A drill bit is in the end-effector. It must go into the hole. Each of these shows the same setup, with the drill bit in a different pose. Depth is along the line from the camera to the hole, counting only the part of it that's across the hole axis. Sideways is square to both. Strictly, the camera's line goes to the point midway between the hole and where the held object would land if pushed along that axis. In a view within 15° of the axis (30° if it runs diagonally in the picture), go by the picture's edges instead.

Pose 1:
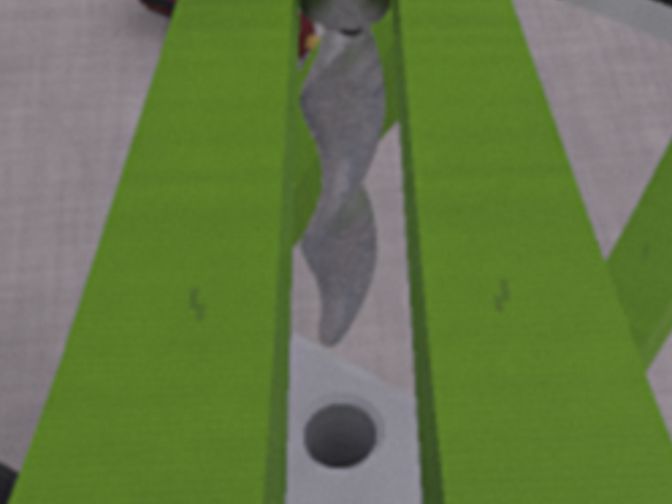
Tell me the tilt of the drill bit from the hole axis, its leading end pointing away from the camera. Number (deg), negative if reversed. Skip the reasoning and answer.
-3

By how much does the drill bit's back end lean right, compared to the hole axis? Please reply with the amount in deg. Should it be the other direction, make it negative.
+2

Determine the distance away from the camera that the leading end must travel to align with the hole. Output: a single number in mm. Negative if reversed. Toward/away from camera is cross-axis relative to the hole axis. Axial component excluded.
-1.4

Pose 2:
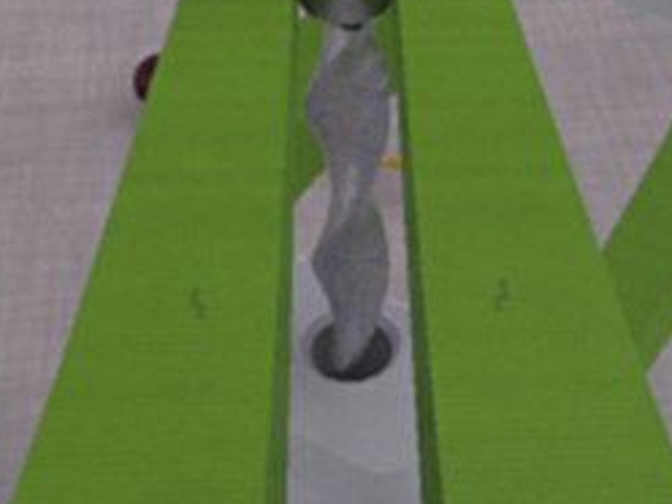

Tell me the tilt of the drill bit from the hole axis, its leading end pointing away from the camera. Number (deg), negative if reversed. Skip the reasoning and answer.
0

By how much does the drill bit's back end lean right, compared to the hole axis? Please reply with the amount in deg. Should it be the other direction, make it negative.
0

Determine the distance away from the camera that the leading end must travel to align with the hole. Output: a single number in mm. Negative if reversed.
0.0

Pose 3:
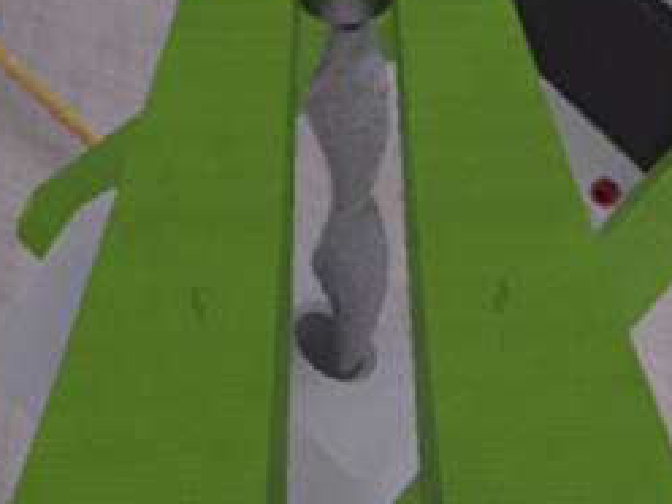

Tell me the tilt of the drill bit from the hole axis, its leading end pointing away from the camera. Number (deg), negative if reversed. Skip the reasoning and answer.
+18

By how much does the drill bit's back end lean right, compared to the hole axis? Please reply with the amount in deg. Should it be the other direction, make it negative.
-28

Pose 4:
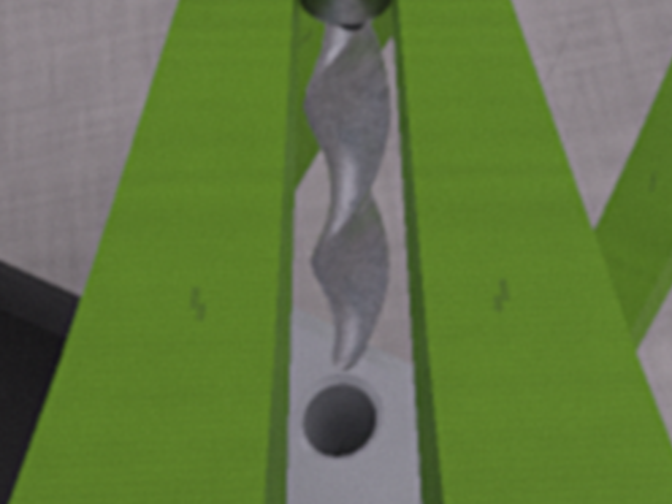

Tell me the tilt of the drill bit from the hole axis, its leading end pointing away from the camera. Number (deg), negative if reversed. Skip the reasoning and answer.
-15

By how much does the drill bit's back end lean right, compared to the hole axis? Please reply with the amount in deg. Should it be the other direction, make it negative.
+16

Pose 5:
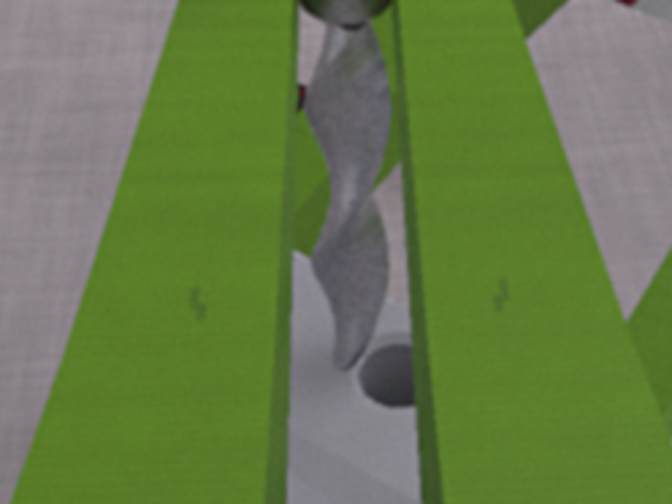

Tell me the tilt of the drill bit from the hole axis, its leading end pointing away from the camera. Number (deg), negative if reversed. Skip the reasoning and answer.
0

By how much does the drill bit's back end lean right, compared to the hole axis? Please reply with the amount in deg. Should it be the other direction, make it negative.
0

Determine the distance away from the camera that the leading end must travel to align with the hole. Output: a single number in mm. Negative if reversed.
-1.3
